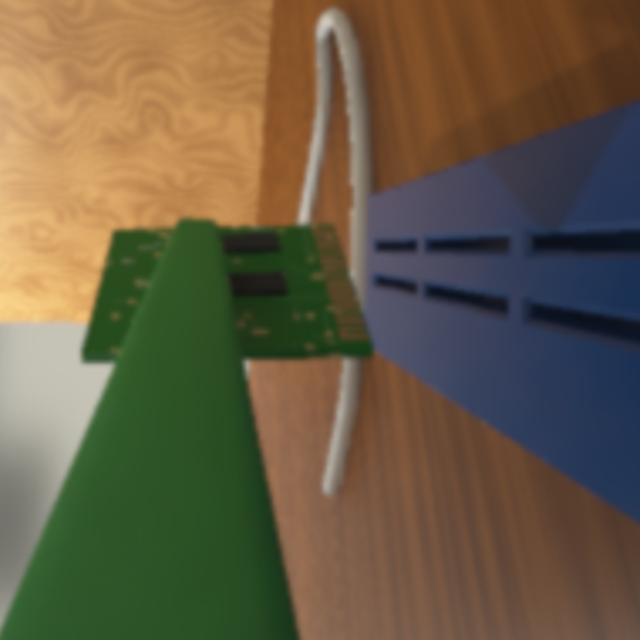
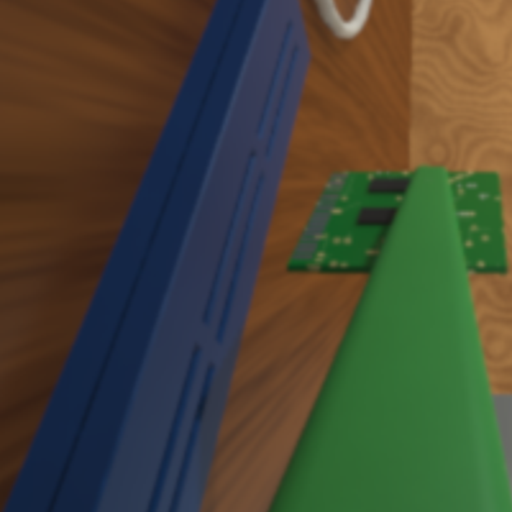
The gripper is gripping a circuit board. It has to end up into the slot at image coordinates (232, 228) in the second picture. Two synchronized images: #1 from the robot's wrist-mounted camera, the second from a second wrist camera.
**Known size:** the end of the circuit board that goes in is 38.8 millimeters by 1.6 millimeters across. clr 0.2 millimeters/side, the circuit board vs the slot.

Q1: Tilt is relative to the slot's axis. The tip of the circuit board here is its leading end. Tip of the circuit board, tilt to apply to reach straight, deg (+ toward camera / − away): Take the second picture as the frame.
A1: 1.8°

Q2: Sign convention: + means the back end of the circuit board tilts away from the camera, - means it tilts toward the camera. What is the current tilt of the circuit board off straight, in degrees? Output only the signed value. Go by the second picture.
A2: -1.8

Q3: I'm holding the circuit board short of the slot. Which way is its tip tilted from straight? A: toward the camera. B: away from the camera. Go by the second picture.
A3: B

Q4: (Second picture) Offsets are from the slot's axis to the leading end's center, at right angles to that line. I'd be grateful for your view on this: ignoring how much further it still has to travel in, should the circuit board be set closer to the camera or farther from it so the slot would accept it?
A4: closer

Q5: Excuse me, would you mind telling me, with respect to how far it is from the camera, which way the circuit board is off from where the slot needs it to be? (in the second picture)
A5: Too far from the camera

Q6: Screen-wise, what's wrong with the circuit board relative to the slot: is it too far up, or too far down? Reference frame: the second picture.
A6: It's too far up on the screen.

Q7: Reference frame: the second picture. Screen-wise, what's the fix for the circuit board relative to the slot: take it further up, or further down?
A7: Take it further down on the screen.
